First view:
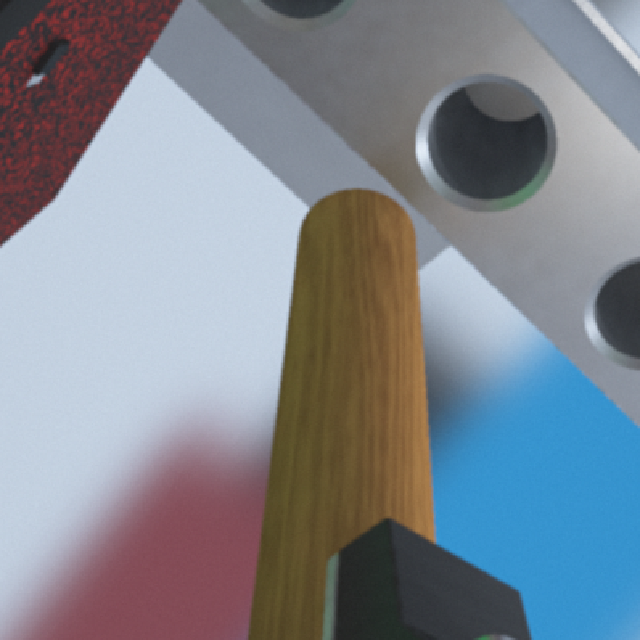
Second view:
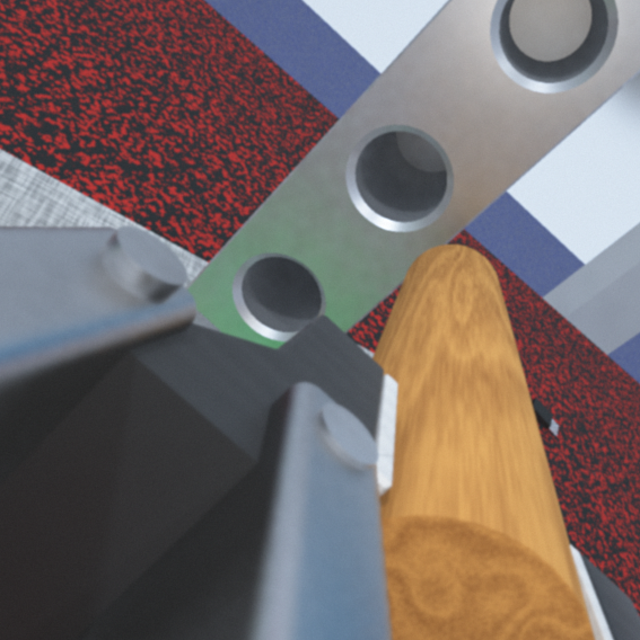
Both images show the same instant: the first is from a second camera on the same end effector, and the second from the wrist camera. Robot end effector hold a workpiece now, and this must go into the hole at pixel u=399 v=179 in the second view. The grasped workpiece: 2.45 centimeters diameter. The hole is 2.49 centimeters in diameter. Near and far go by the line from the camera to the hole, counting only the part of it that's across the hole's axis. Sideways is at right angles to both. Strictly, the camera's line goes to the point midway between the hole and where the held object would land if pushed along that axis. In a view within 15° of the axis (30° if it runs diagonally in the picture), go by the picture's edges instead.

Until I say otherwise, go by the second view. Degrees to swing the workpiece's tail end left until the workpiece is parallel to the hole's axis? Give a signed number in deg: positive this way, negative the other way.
0.8
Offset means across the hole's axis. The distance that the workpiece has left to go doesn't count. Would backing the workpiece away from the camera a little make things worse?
Yes
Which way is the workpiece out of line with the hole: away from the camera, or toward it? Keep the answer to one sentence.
It is out of line away from the camera.
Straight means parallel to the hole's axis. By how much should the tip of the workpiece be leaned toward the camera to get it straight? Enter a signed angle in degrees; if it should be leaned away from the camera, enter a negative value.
13.3°
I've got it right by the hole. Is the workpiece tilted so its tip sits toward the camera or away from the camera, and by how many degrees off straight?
Tip away from the camera, 13.3°
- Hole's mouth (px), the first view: (485, 146)
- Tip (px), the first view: (357, 241)
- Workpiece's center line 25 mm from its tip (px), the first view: (355, 310)
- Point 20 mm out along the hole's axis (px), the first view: (473, 181)
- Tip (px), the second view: (451, 292)
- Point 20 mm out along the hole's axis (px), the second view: (382, 202)
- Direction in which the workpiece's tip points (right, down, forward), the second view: [0.07, -0.19, 0.98]
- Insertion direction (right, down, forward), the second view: [0.18, -0.38, 0.91]
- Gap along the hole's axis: 15 mm
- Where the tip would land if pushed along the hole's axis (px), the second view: (458, 269)
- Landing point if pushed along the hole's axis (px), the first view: (372, 214)
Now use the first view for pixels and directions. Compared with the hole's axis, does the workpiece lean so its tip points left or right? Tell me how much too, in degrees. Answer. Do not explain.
13.3° left
